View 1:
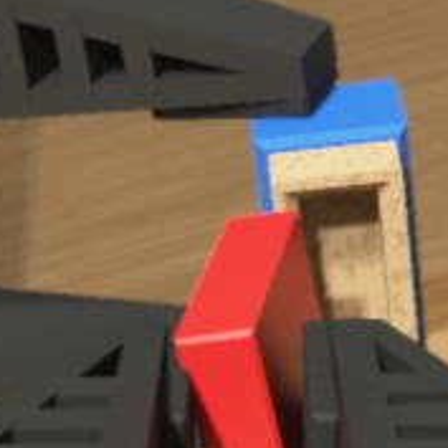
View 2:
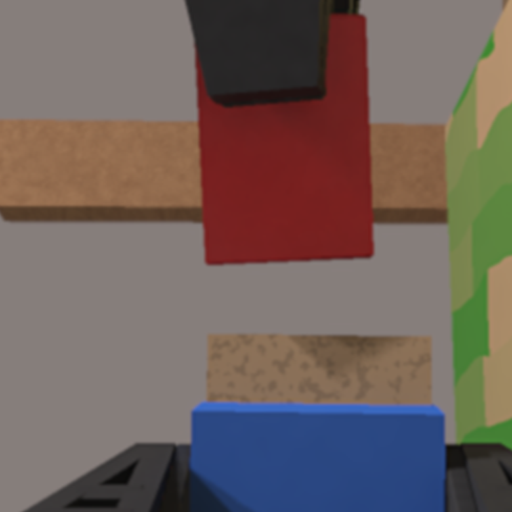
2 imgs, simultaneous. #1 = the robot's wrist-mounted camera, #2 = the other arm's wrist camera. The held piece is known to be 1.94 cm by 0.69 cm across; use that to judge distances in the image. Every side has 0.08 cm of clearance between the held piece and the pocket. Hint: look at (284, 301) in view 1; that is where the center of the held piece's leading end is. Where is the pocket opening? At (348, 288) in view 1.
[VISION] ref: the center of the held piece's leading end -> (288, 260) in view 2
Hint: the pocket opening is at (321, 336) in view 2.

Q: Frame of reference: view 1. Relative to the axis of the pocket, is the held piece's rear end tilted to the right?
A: no
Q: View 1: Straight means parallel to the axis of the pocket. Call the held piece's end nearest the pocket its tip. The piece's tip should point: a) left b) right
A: a
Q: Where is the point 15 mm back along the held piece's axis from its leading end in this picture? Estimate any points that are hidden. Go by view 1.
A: (261, 370)
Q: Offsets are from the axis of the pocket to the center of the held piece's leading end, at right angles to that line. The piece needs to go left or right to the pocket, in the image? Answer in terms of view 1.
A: Right
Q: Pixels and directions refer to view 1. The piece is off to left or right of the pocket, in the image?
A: Left
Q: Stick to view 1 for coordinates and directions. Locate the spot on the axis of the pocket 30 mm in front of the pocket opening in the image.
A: (371, 439)
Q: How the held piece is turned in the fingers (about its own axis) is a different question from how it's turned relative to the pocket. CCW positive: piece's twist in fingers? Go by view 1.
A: +12°
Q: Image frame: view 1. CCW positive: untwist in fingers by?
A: -12°
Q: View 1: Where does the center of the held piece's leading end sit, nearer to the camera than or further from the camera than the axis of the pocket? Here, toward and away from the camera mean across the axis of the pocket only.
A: nearer
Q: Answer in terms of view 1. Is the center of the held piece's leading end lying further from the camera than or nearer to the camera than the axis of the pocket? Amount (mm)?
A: 3.7 mm nearer
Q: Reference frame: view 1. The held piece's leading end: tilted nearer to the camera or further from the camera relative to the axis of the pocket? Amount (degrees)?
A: 3° further
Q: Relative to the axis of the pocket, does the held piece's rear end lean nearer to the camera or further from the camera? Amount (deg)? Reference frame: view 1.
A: 3° nearer
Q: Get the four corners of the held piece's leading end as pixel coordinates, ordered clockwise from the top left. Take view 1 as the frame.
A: (234, 221), (294, 212), (332, 379), (275, 387)
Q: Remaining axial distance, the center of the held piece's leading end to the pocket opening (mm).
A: 8.6 mm
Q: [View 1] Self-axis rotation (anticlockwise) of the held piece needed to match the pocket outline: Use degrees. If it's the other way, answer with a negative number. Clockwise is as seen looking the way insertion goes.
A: -6
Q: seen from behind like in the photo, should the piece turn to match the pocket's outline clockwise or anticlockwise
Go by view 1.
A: clockwise
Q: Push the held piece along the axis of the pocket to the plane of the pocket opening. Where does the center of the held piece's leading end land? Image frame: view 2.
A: (287, 334)
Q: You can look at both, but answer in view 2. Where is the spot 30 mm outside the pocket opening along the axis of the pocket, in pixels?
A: (324, 90)
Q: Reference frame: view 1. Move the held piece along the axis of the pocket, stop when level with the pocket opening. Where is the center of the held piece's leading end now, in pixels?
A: (281, 264)
